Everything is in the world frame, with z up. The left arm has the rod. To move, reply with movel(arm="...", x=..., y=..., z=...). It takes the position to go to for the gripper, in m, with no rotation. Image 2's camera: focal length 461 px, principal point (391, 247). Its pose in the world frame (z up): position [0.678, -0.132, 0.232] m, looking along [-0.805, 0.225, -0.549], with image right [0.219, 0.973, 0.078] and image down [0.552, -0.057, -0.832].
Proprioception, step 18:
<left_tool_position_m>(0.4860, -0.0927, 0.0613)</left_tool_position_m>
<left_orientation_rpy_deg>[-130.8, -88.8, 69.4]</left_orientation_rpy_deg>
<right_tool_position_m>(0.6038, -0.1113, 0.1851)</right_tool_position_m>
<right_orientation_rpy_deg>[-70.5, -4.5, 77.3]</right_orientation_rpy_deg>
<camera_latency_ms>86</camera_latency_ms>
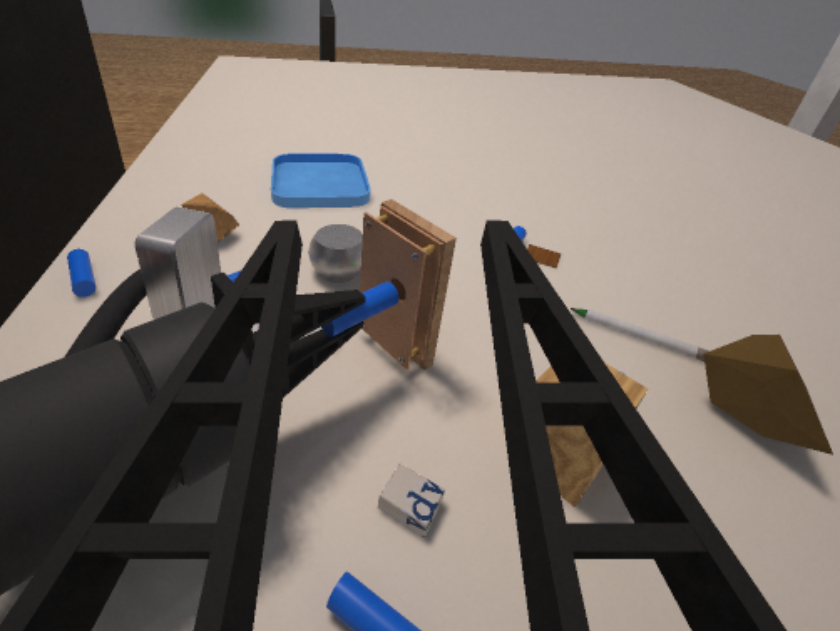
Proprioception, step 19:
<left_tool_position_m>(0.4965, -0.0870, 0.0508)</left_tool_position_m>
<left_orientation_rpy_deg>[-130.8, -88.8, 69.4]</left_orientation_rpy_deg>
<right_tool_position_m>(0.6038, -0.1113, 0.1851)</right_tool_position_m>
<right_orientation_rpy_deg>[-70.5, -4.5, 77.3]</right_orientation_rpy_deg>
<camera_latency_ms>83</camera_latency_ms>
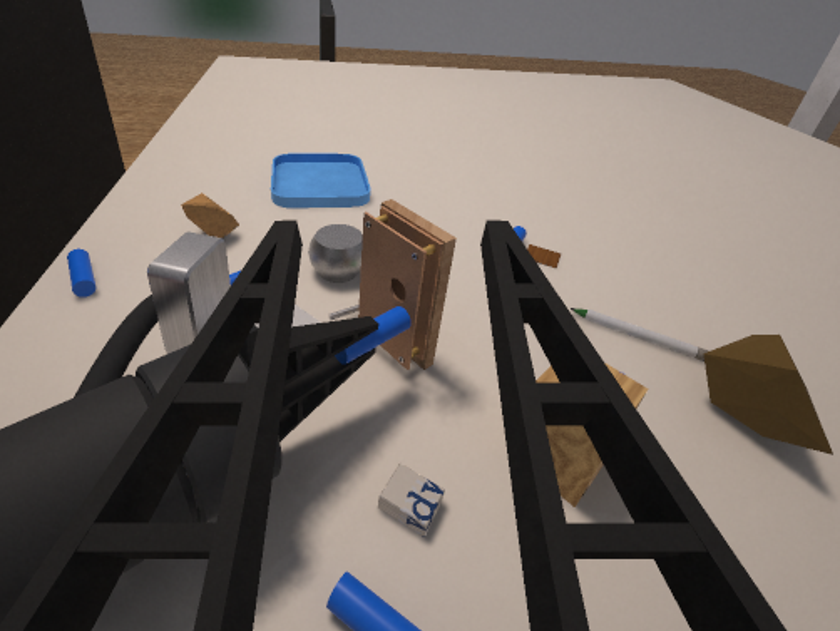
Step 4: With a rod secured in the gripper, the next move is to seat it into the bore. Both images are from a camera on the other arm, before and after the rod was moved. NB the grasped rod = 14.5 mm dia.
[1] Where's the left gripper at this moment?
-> (0.4965, -0.0870, 0.0508)
